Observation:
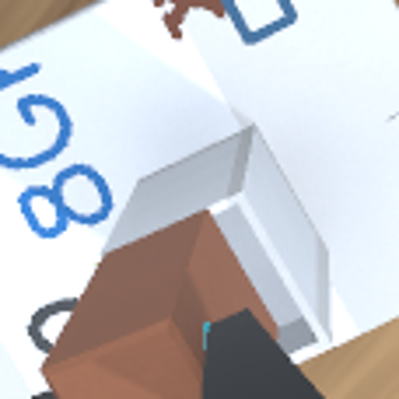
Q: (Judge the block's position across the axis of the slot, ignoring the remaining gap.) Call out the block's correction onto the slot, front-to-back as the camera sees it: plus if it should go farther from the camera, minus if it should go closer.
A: +4 mm
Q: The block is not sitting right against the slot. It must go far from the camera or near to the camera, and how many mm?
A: Far from the camera, by 4 mm.
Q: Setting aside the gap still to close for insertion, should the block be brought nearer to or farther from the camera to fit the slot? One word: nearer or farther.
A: farther
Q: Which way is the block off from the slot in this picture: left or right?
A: left
